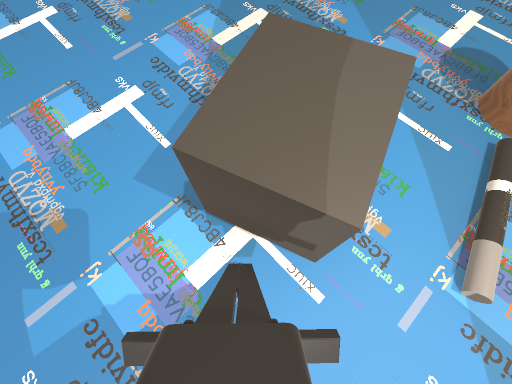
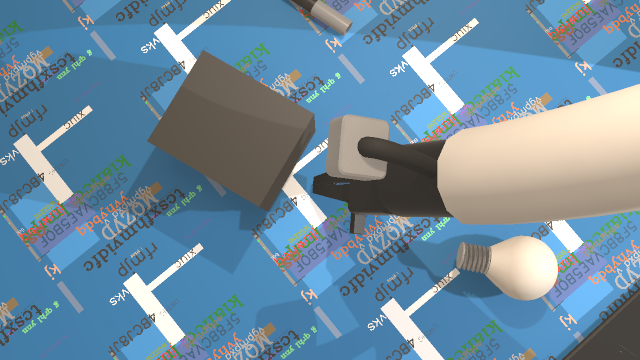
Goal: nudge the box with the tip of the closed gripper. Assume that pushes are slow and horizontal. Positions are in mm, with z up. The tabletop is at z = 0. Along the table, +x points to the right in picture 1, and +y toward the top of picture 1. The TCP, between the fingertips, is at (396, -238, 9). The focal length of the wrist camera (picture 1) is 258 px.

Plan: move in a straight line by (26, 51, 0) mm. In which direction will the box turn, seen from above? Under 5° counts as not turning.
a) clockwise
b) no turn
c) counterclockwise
b

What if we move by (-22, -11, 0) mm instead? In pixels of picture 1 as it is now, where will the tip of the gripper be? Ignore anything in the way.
(207, 283)
